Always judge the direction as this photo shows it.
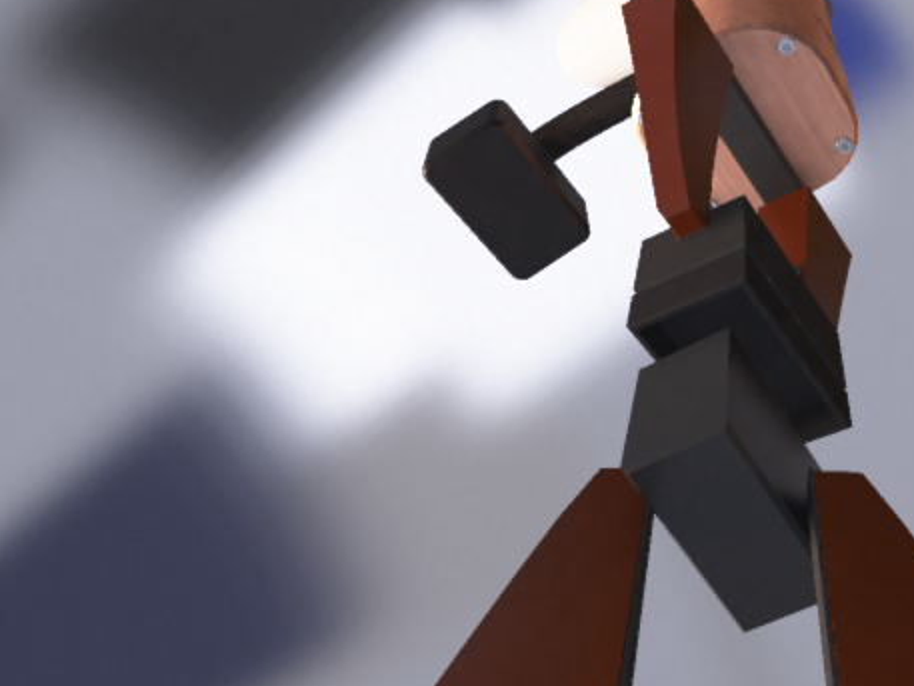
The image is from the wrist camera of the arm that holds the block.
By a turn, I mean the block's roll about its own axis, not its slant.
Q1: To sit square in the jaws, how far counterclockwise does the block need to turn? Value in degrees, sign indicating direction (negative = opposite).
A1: -30
